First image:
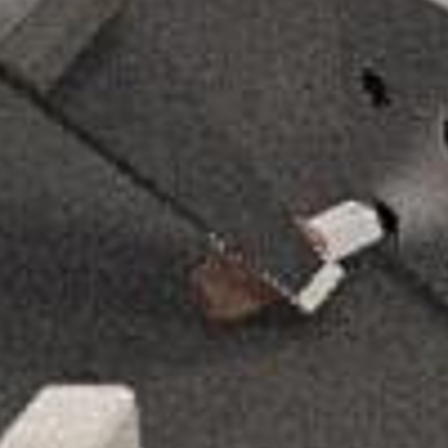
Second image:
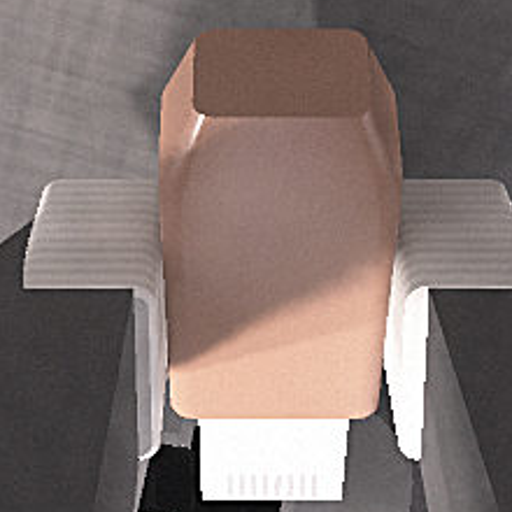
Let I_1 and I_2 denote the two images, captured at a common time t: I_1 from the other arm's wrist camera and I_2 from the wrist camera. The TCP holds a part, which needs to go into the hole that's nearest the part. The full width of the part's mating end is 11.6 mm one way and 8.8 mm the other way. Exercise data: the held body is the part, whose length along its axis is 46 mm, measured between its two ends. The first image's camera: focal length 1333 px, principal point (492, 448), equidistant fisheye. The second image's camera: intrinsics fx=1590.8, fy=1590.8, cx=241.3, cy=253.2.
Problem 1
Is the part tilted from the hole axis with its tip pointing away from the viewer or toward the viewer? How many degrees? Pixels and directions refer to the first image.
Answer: Toward, 1°

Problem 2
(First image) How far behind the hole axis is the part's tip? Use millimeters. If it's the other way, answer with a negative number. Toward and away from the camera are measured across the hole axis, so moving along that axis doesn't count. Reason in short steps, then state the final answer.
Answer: The first image: tip at (367, 217), hole at (386, 216)
The second image: tip at (271, 467), hole at (213, 488)
Let g be the gap along the axis, d the offset away from the first image's camera, and s the offset downward in the first image
s ≈ -1.2 mm
In the first image it looks 4.4 mm out along the axis: 0.91 g + 0.4 d = 4.4
In the second image it looks 4.9 mm across the axis (right is positive): 0.92 d - 0.39 s = 4.9
Solving: g = 2.7 mm, d = 4.8 mm
So: 4.8

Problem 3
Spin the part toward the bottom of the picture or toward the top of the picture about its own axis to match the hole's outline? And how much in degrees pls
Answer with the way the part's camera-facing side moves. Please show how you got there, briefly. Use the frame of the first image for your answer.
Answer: Across its tip, its midline runs from (362, 201) to (371, 233)
Matched to the hole, that would run from (364, 202) to (370, 232)
So it's rolled about 9° toward the top of the picture
So: Down, 9°

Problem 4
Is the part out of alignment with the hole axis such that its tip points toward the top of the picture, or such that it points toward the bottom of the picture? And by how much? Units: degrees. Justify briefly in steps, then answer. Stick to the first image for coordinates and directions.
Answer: Tip at (367, 217)
30 mm back along its center line: (260, 270)
If it were straight, that would be at (256, 258)
The difference has a component of 13.1 px toward the bottom of the picture
At about 4.25 px/mm, that's 13.1 / 4.25 = 3.1 mm
Its tail end leans asin(3.1 / 30) = 6° that way, so its tip points toward the top of the picture
So: Up, 6°
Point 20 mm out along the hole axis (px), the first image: (312, 243)
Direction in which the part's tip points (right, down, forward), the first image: [0.80, -0.47, 0.37]
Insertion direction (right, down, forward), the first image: [0.83, -0.38, 0.41]
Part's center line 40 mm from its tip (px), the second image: (279, 136)
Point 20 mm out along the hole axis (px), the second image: (214, 371)
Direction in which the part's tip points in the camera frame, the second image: [0.00, 0.65, 0.76]
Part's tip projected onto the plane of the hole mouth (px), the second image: (270, 481)
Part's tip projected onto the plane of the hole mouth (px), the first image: (376, 214)
